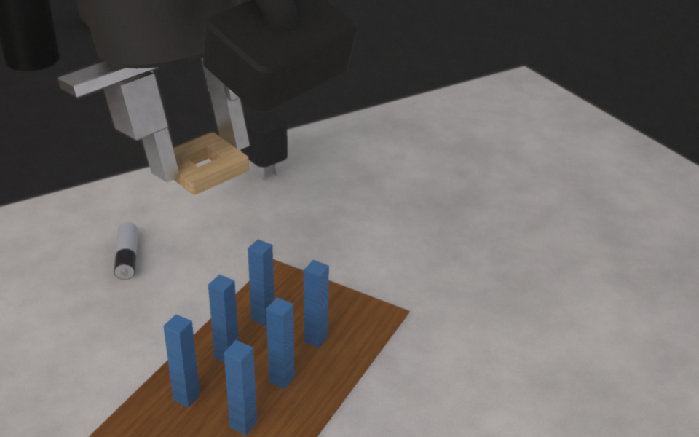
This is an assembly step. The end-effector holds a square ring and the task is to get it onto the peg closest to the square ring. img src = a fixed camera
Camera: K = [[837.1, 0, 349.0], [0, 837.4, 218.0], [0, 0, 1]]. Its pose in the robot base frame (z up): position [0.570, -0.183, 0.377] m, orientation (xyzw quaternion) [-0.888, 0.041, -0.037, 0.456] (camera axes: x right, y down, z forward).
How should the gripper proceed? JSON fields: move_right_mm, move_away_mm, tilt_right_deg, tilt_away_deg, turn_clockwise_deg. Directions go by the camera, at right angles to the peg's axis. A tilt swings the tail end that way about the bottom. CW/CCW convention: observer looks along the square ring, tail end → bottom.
{"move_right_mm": 4.3, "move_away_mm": -7.0, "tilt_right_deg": 3, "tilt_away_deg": 1, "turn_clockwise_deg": -21}

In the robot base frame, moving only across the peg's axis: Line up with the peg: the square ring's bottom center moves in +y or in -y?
-y

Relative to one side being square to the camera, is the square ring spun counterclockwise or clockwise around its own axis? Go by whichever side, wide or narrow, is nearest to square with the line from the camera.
Counterclockwise

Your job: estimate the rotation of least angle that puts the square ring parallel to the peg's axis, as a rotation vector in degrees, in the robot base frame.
[-1, 3, 0]

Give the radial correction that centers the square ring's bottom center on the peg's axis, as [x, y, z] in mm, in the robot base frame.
[4.7, -6.7, 0.0]

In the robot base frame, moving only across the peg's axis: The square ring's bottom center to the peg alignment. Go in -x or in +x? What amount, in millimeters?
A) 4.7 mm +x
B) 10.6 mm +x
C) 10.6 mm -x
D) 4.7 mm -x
A
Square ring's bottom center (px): (204,168)
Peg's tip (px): (221,282)
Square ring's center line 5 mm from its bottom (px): (203,161)
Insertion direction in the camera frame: [-0.03, 0.81, 0.58]
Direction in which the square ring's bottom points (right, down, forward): [0.02, 0.80, 0.60]

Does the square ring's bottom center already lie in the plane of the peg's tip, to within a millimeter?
No
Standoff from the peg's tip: 74.1 mm
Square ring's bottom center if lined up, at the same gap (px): (213,175)
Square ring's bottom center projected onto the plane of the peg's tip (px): (213,275)
